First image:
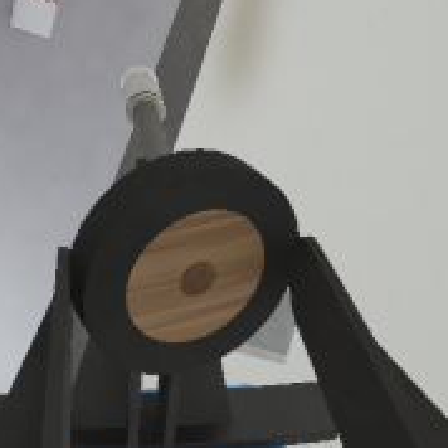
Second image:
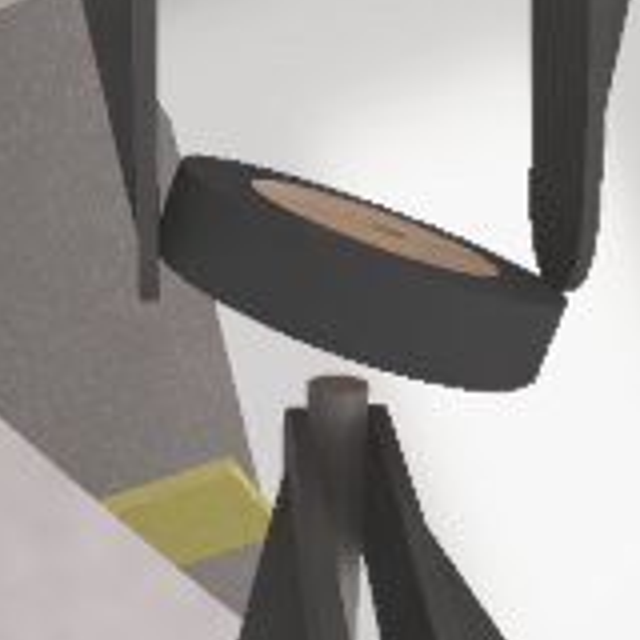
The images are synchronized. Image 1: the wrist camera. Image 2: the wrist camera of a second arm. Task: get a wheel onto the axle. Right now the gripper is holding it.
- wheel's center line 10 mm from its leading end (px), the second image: (375, 228)
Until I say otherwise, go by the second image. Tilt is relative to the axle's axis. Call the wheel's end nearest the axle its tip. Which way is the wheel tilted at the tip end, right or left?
Left
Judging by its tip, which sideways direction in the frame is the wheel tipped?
Left
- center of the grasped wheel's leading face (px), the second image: (345, 309)
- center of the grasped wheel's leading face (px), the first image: (175, 253)
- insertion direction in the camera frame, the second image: [0.01, 0.99, 0.13]
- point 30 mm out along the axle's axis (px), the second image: (342, 135)
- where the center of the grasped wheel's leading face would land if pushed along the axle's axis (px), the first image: (170, 229)
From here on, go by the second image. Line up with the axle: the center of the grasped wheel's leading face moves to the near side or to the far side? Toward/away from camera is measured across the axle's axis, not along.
far side
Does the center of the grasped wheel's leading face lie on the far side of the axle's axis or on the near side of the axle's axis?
near side
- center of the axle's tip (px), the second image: (337, 383)
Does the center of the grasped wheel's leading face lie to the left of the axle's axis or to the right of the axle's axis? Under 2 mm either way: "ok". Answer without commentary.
ok
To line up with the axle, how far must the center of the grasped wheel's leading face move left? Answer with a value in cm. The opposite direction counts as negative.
0.1
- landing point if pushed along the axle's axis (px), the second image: (342, 391)
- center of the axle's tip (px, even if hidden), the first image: (169, 218)
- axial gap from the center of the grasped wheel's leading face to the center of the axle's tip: 1.0 cm
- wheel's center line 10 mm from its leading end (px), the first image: (197, 278)
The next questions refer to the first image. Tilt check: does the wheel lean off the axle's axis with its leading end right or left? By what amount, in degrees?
left, 19°
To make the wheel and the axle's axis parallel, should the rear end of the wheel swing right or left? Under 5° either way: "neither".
left
